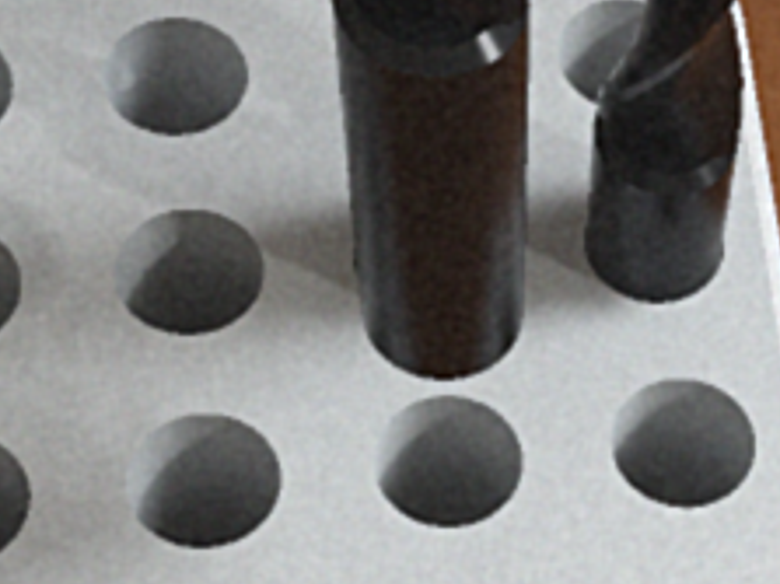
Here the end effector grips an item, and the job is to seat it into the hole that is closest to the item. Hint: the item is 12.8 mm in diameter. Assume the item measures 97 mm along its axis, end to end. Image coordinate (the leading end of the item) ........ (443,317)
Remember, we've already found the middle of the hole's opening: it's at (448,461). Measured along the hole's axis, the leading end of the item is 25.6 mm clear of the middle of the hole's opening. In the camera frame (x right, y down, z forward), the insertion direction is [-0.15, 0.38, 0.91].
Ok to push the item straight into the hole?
Yes. It's lined up and straight, so push it straight in.
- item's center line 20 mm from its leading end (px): (438,181)
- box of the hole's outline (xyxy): [373, 395, 523, 528]
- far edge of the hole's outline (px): (446,395)
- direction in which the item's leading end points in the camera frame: [-0.15, 0.38, 0.91]
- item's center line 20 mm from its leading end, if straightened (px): (438,180)
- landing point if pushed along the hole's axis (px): (447,461)
